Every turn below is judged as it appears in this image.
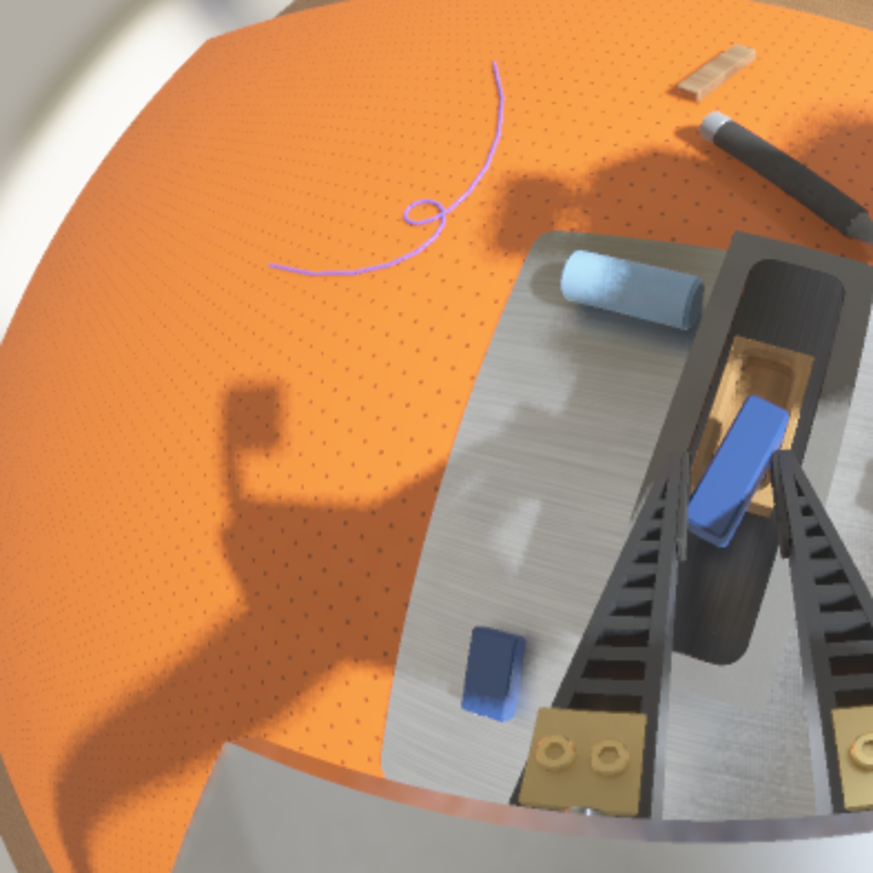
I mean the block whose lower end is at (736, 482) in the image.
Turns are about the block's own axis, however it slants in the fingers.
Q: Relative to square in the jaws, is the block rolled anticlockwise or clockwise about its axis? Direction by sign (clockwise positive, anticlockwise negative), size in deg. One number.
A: 29
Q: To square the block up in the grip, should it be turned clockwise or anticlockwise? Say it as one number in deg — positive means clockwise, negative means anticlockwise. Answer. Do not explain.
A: -29
